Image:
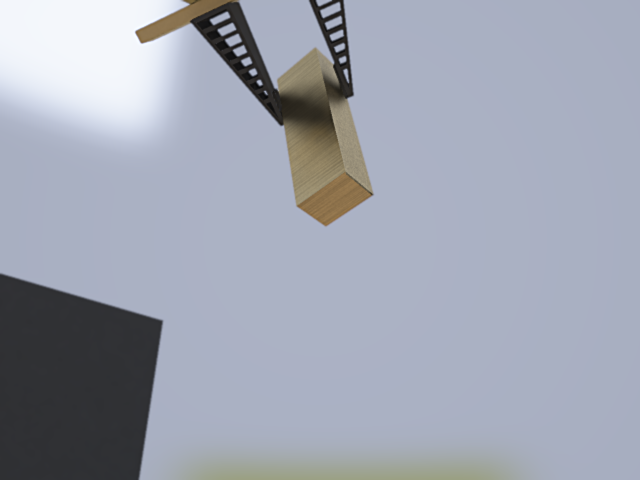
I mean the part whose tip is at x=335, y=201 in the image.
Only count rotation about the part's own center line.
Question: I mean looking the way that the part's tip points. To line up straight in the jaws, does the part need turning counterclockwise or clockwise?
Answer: Counterclockwise
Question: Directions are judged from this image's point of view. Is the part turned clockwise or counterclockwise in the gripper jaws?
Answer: Counterclockwise
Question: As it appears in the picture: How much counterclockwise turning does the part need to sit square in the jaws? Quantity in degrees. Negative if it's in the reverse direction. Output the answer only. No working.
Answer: -19
